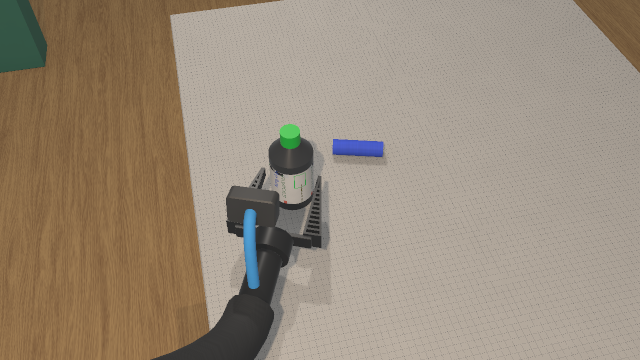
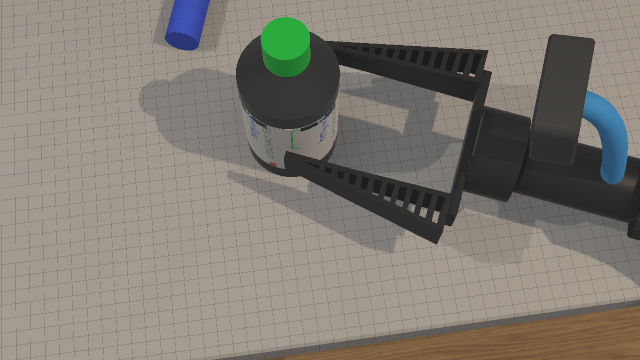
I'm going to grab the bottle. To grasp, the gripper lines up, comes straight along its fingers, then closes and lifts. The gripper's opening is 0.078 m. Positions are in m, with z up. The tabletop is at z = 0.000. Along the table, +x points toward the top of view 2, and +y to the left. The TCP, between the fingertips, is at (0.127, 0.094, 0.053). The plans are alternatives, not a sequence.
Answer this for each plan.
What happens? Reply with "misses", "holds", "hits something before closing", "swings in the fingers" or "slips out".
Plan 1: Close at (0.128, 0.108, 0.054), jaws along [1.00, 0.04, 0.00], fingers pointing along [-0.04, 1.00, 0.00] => holds
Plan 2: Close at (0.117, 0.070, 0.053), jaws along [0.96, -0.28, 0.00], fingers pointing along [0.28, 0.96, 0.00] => misses
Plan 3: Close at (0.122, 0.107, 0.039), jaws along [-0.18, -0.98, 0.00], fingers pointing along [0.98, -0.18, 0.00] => holds
